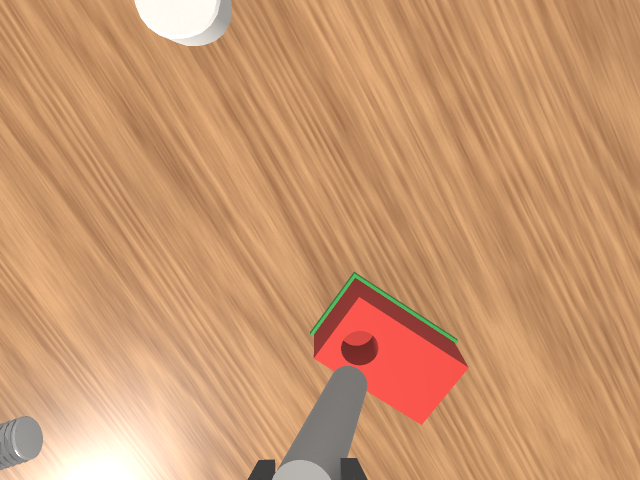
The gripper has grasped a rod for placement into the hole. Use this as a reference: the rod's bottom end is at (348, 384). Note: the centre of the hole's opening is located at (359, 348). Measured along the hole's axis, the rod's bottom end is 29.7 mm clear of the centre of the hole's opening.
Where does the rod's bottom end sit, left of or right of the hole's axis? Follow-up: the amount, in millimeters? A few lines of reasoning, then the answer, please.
Tip at (348, 384), hole at (359, 348)
Gap along the axis ≈ 29.7 mm
Pushed straight in, it lands at (344, 347)
Its miss has a component of 14.8 px left
Scale that way ≈ 2.43 px/mm
Offset = 14.8 / 2.43 = 6.1 mm
Answer: 6.1 mm left
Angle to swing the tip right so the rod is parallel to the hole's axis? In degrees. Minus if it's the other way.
-8
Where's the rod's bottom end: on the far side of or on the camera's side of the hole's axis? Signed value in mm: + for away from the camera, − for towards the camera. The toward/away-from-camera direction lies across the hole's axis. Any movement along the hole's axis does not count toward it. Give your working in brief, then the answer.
Tip at (348, 384), hole at (359, 348)
Gap along the axis ≈ 29.7 mm
Pushed straight in, it lands at (344, 347)
Its miss has a component of 2.5 px towards the camera
Scale that way ≈ 2.22 px/mm
Offset = 2.5 / 2.22 = 1.1 mm
Answer: -1.1
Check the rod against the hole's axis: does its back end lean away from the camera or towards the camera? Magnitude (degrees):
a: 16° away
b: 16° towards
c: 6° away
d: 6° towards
b
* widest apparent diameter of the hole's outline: 37 px
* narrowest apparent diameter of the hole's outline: 34 px
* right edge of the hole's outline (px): (378, 345)
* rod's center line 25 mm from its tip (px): (339, 406)
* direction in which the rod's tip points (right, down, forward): [0.17, 0.00, 0.99]
